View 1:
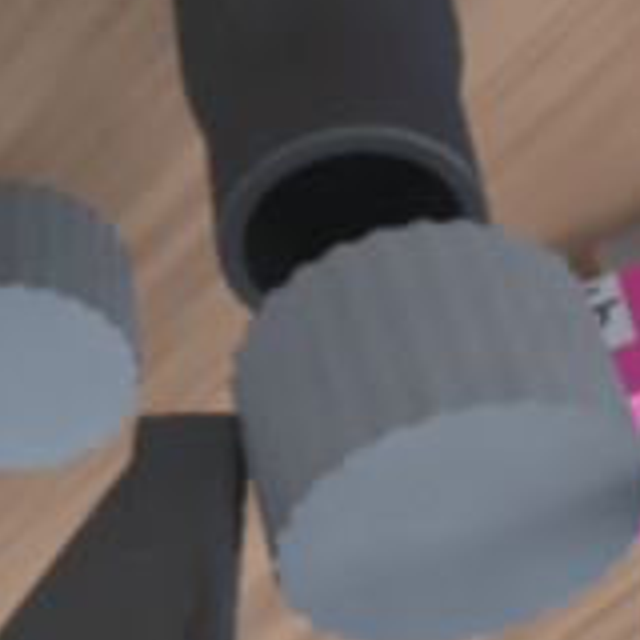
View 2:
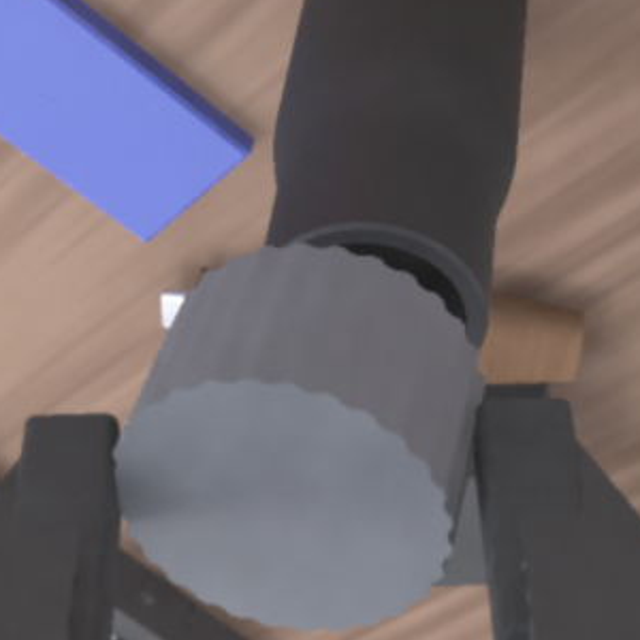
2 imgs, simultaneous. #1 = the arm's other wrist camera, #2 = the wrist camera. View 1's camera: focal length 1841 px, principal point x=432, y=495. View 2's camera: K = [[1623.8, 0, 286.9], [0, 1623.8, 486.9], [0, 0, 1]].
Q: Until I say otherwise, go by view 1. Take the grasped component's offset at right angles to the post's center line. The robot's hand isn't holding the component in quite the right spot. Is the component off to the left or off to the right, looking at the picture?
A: It's off to the right.

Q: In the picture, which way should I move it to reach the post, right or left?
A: left

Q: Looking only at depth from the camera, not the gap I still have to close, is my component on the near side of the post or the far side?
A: It's on the far side.

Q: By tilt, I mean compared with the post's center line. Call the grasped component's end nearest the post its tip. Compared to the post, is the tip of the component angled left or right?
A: Left.

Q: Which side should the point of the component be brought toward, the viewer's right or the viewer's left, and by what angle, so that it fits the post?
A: The viewer's right, 5°

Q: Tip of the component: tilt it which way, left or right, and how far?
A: 5° to the right

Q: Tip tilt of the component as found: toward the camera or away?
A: As found, the tip is tilted 5° toward the camera.

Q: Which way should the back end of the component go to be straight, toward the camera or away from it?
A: Toward the camera, by 5°.

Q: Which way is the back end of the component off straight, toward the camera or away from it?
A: Away from the camera, by 5°.
